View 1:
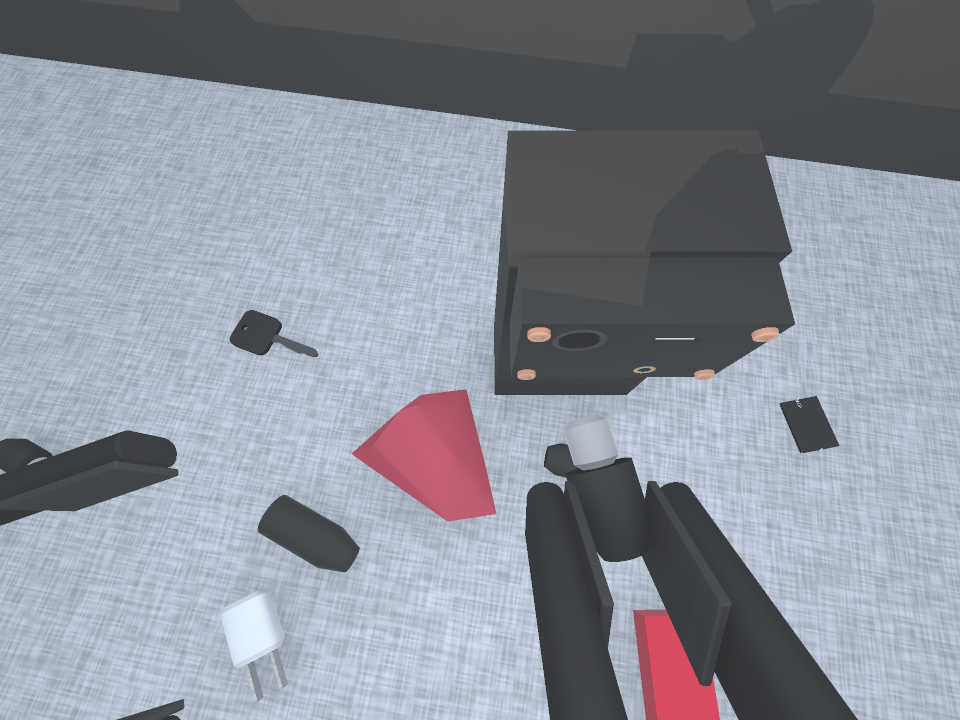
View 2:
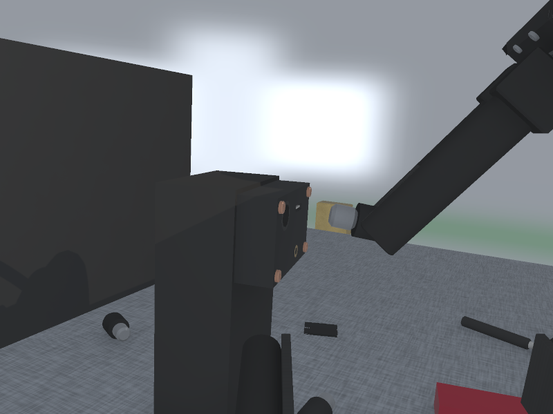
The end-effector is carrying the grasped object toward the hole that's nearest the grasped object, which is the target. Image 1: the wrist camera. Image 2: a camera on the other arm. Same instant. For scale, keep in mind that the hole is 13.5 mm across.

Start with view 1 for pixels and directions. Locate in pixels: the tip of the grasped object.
(583, 417)
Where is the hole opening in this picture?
(579, 340)
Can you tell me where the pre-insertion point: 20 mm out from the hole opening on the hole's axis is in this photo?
(584, 403)
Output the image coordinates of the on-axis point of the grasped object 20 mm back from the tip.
(604, 487)
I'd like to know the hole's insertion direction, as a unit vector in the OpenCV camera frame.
[0.00, -0.94, 0.34]
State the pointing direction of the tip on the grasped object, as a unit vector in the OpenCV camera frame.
[-0.25, -0.95, 0.19]
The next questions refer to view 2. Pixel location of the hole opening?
(285, 215)
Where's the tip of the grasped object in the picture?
(330, 214)
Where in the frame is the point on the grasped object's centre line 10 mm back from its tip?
(348, 218)
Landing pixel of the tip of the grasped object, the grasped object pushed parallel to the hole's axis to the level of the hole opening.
(285, 209)
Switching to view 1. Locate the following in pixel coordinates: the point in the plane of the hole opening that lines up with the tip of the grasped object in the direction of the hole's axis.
(576, 336)
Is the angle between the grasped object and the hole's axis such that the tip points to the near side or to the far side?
Near side
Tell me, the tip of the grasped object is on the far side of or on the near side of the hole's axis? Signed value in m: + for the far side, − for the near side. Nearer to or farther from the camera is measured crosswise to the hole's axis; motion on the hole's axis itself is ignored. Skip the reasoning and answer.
-0.0040
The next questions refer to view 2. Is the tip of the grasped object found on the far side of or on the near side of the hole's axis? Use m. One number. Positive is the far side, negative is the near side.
-0.0022
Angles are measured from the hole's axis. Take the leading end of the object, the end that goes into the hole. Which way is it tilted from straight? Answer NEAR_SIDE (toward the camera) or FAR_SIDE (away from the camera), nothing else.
NEAR_SIDE
